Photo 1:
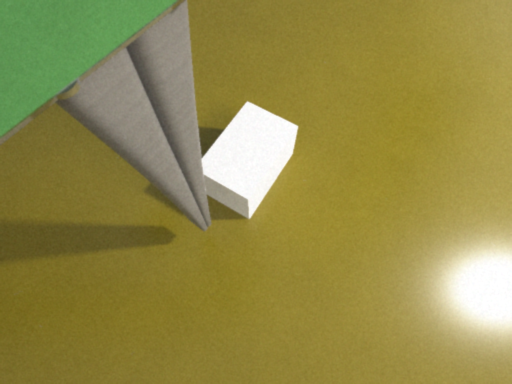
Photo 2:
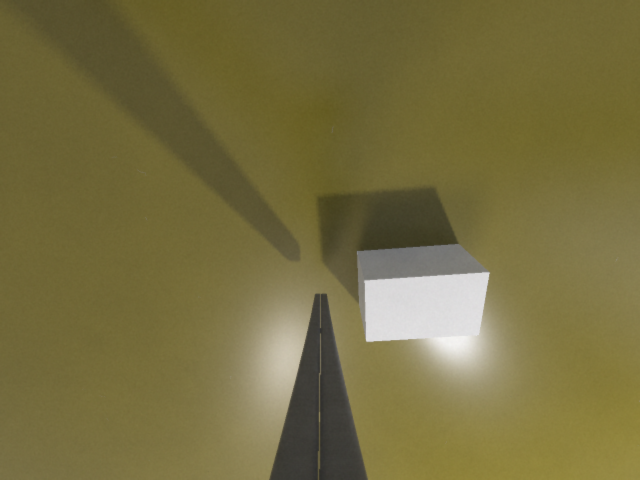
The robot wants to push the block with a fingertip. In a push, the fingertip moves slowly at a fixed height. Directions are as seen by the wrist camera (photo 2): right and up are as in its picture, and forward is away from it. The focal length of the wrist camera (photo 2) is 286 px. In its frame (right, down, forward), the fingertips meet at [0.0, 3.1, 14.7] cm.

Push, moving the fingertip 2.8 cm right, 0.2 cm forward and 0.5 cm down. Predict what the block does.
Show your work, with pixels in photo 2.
The push goes from [320, 300] to [374, 309].
In photo 2, it goes mostly right.
The center of mass is at [414, 290]. Projected to the push's height, it's at [416, 294].
The push's line passes below the center of mass.
Pushing right, below the center of mass, turns it counterclockwise.
Answer: It slides, and turns counterclockwise by about 5° (seen from above).
